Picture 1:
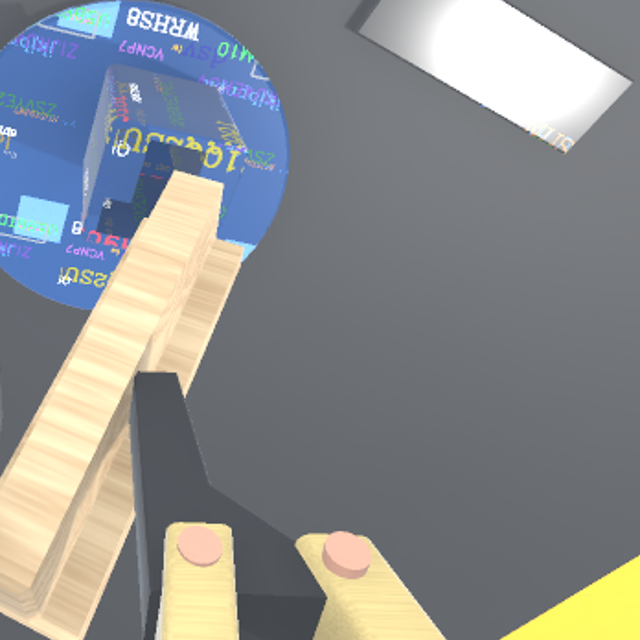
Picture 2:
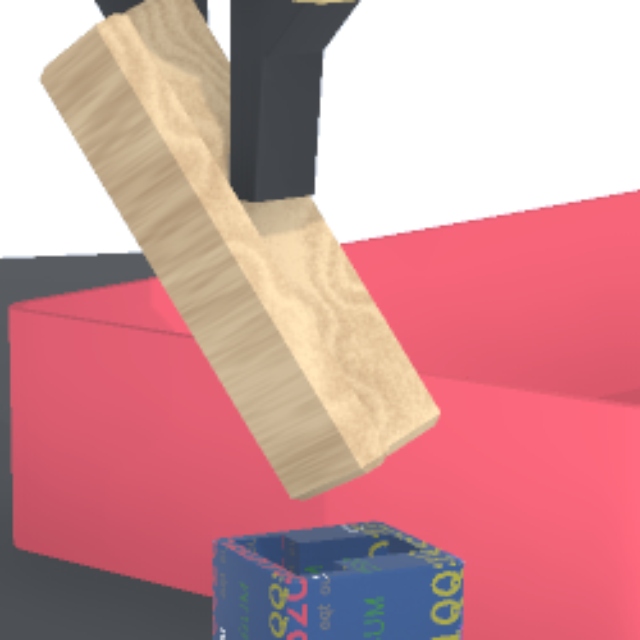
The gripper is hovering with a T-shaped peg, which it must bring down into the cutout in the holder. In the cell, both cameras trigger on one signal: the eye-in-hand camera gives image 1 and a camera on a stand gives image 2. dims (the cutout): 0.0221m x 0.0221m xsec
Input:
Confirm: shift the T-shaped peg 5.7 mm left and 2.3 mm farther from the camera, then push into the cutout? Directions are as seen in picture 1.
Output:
No. Swing the T-shaped peg's tail end 29° right and 13° closer to the camera, pivoting on its tip. Roll it 12° clockwise, as seen from its tail end. Then make that move, and push it straight in.
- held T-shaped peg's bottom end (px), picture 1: (196, 211)
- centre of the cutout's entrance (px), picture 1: (162, 196)
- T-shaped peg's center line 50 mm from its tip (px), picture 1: (79, 448)
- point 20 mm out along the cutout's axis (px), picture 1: (171, 246)
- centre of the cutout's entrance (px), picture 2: (335, 549)
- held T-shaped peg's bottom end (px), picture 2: (379, 458)
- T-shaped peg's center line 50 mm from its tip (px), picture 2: (197, 156)
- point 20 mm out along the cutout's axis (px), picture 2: (336, 413)
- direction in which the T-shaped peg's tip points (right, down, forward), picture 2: [0.52, 0.86, 0.01]
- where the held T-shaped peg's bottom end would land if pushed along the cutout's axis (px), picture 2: (378, 552)
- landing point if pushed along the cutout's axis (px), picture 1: (188, 179)
